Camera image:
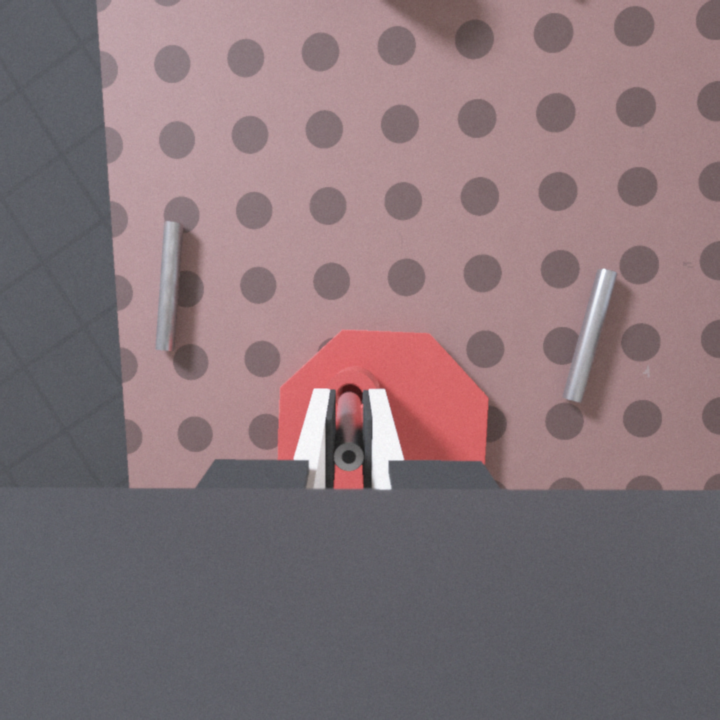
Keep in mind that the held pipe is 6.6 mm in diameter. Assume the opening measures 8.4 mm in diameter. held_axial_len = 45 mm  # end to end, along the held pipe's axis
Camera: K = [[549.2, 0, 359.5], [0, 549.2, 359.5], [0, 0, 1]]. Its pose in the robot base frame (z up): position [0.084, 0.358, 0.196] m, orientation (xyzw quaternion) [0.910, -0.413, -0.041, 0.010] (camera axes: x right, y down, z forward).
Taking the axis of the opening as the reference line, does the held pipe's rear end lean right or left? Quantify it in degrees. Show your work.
Leading end at (349, 403)
30 mm back along its center line: (349, 434)
If it were straight, that would be at (338, 419)
The difference has a component of 10.3 px right
At about 4.18 px/mm, that's 10.3 / 4.18 = 2.5 mm
Its rear end leans asin(2.5 / 30) = 5° that way, so its leading end points left
Final answer: Right, 5°
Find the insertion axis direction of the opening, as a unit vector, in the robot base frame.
[0.00, 0.00, -1.00]
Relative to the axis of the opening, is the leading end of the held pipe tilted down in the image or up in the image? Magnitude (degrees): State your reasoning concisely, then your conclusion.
Leading end at (349, 403)
30 mm back along its center line: (349, 434)
If it were straight, that would be at (338, 419)
The difference has a component of 15.1 px down in the image
At about 4.16 px/mm, that's 15.1 / 4.16 = 3.6 mm
Its rear end leans asin(3.6 / 30) = 7° that way, so its leading end points up in the image
Final answer: Up, 7°
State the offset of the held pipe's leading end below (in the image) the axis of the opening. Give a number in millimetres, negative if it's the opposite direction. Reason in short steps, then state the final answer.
Leading end at (349, 403), opening at (350, 397)
Gap along the axis ≈ 9.6 mm
Pushed straight in, it lands at (351, 399)
Its miss has a component of 1.5 px down in the image
Scale that way ≈ 3.21 px/mm
Offset = 1.5 / 3.21 = 0.5 mm
Final answer: 0.5
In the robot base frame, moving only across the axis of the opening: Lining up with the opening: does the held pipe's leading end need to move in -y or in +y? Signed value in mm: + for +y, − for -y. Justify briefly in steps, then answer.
Move right ≈ -0.5 mm, along [0.66, -0.75, 0.00]
Move down in the image ≈ -0.5 mm, along [-0.75, -0.66, 0.00]
y: -0.5 × -0.75 + -0.5 × -0.66 = 0.7 mm
Final answer: 0.7
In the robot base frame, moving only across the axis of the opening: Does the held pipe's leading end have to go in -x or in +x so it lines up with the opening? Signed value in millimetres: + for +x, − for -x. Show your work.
Move right ≈ -0.5 mm, along [0.66, -0.75, 0.00]
Move down in the image ≈ -0.5 mm, along [-0.75, -0.66, 0.00]
x: -0.5 × 0.66 + -0.5 × -0.75 = 0.0 mm
Final answer: 0.0
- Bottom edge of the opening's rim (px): (350, 411)
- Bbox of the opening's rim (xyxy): [336, 384, 363, 411]
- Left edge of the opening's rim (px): (336, 397)
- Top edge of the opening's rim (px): (350, 384)
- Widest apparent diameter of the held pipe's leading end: 22 px
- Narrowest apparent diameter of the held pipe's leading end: 22 px
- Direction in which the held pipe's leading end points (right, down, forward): [-0.02, -0.17, 0.98]
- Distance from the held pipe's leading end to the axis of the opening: 0.7 mm
